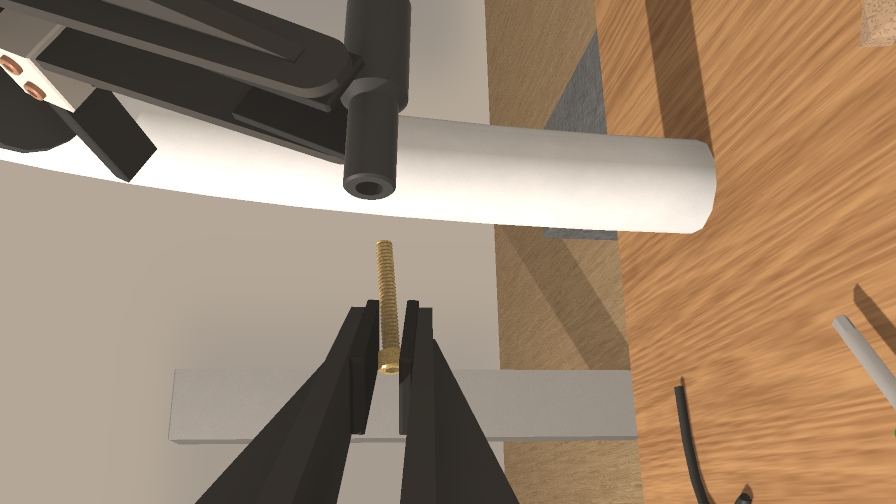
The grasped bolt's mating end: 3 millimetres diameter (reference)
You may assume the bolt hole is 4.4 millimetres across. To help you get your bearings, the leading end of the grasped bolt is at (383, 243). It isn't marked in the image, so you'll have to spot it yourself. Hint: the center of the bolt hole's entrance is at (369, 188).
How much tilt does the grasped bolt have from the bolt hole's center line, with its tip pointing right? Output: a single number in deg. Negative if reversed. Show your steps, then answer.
Tip at (383, 243)
20 mm back along its center line: (391, 351)
If it were straight, that would be at (379, 354)
The difference has a component of 12.1 px right
At about 6.16 px/mm, that's 12.1 / 6.16 = 2.0 mm
Its rear end leans asin(2.0 / 20) = 6° that way, so its tip points left
=> -6

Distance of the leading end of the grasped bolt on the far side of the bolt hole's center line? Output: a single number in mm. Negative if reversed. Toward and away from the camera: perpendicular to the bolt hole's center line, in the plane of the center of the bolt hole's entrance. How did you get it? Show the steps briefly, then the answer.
Tip at (383, 243), bolt hole at (369, 188)
Gap along the axis ≈ 1.7 mm
Pushed straight in, it lands at (384, 234)
Its miss has a component of 45.2 px away from the camera
Scale that way ≈ 2.74 px/mm
Offset = 45.2 / 2.74 = 16.5 mm
=> 16.5

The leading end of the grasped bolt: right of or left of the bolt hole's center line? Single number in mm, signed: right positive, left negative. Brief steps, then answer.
Tip at (383, 243), bolt hole at (369, 188)
Gap along the axis ≈ 1.7 mm
Pushed straight in, it lands at (384, 234)
Its miss has a component of 17.2 px right
Scale that way ≈ 6.08 px/mm
Offset = 17.2 / 6.08 = 2.8 mm
=> 2.8

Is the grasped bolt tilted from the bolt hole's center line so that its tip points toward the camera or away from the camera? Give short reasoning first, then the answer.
Tip at (383, 243)
20 mm back along its center line: (391, 351)
If it were straight, that would be at (379, 354)
The difference has a component of 2.9 px toward the camera
At about 1.76 px/mm, that's 2.9 / 1.76 = 1.6 mm
Its rear end leans asin(1.6 / 20) = 5° that way, so its tip points away from the camera
=> away
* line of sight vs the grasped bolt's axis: 61°
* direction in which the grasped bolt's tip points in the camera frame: [-0.10, -0.88, 0.47]
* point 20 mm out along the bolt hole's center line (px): (362, 310)
